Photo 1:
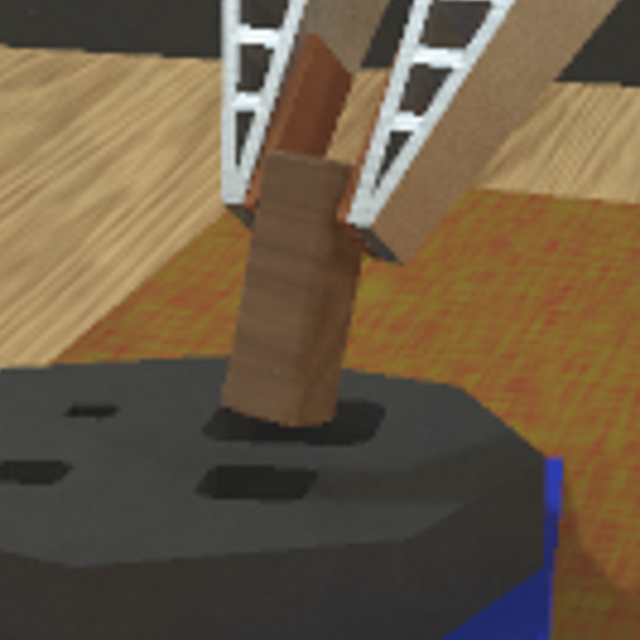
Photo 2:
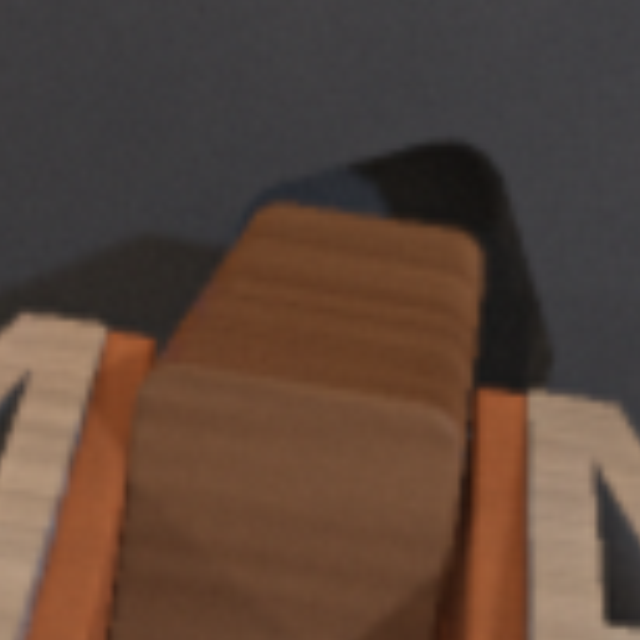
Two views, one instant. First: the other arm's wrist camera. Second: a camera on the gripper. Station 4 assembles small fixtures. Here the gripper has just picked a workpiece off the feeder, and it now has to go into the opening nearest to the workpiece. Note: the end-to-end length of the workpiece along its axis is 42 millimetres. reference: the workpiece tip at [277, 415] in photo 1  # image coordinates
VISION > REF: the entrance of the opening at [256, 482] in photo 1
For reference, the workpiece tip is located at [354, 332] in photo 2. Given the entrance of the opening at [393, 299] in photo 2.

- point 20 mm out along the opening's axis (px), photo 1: [255, 366]
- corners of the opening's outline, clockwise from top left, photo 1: [213, 463], [320, 468], [302, 502], [189, 497]
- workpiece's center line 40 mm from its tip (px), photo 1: [320, 174]
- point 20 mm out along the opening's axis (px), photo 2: [417, 317]
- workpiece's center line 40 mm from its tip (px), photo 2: [286, 534]
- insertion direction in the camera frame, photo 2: [0.02, 0.14, 0.99]
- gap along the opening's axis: 1.17 cm
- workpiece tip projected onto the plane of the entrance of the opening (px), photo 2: [345, 320]
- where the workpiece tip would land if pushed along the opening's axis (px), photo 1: [277, 482]
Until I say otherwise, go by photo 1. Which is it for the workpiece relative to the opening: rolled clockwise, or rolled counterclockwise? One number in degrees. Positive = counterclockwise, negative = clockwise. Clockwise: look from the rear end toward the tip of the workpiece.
-23
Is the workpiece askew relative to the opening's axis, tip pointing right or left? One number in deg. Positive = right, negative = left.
-11
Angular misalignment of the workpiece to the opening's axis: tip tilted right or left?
left
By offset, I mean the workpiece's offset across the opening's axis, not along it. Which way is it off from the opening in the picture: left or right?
Right
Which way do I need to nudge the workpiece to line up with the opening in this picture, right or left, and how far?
Left, 3.5 mm
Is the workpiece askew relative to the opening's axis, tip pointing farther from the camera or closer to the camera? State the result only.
closer
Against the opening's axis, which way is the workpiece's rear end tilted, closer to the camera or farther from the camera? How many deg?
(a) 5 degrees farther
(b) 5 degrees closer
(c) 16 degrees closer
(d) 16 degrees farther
a
